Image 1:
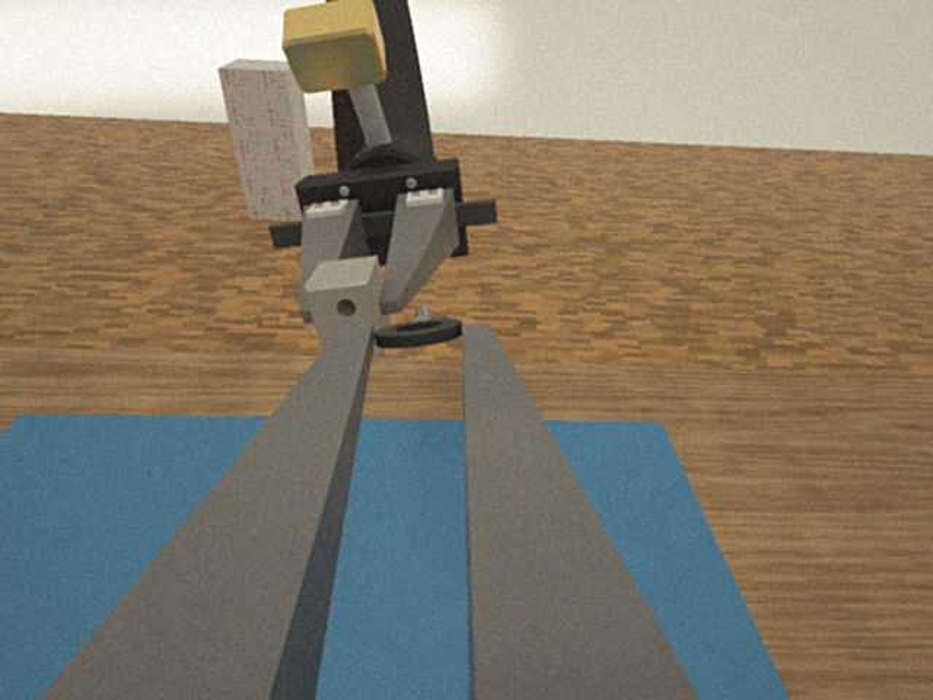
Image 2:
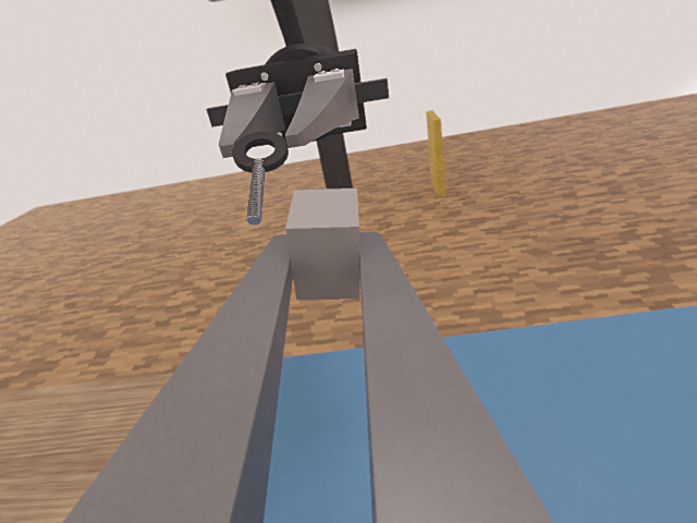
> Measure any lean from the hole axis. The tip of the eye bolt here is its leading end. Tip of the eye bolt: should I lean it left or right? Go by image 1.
Left.

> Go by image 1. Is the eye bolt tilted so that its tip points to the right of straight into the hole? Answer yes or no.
yes

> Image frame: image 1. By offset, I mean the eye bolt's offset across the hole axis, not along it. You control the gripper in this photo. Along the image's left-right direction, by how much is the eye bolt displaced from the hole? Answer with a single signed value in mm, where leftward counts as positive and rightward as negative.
-23.6 mm

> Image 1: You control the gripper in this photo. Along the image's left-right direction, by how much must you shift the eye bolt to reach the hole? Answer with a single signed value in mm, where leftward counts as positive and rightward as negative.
+23.6 mm

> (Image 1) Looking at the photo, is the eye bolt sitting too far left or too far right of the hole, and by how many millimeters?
Too far right, 23.6 mm

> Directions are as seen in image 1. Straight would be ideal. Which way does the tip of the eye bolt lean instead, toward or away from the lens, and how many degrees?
Away from the lens, 17°

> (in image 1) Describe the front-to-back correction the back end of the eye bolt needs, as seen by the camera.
Leaning away from the camera

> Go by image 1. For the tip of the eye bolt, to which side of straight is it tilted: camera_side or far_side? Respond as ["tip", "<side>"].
["tip", "far_side"]
